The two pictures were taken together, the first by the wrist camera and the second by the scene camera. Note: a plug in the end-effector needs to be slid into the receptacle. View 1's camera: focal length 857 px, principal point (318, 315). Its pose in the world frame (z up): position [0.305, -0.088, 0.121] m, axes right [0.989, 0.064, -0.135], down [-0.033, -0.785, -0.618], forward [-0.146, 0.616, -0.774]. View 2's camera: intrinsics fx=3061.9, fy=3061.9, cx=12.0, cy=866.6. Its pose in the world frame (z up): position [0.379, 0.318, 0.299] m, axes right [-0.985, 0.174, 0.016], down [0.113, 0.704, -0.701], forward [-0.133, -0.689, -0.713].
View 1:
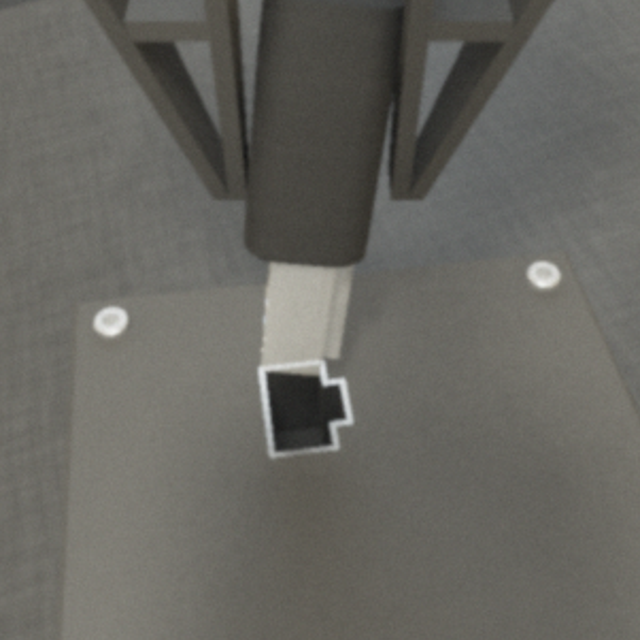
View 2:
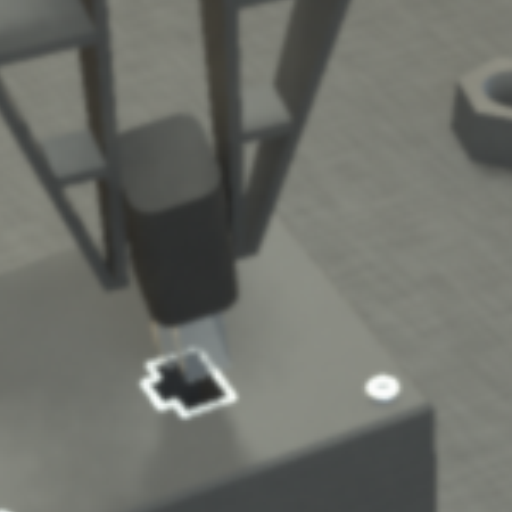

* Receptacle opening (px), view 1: (297, 407)
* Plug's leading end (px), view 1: (291, 343)
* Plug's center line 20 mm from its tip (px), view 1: (309, 190)
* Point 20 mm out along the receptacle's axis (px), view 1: (294, 301)
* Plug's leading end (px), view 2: (196, 343)
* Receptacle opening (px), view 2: (190, 381)
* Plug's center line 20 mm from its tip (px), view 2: (182, 259)
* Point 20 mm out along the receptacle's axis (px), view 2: (181, 270)
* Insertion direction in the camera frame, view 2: [0.11, 0.66, 0.74]
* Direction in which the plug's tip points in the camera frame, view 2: [0.15, 0.42, 0.89]
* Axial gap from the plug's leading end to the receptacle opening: 9.0 mm
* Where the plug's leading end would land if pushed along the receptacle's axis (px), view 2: (201, 392)
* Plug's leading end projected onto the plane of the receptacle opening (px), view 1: (292, 387)

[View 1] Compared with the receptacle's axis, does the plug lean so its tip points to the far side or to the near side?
Near side

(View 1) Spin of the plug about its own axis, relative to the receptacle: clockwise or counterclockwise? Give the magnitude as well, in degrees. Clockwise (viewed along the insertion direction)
8° clockwise

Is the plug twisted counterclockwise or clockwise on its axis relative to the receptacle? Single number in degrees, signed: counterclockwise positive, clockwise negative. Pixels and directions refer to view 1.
-8

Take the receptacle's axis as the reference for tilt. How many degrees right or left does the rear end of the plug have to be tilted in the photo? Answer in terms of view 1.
7° left.

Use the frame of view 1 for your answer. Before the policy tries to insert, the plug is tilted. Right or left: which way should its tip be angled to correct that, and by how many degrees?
Right, 7 degrees

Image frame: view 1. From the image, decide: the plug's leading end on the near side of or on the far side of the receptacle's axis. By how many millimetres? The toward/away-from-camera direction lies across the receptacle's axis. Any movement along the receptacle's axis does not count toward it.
3.0 mm to the far side

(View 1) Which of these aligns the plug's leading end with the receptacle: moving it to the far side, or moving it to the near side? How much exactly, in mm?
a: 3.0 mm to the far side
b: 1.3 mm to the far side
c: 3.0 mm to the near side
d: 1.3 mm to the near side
c
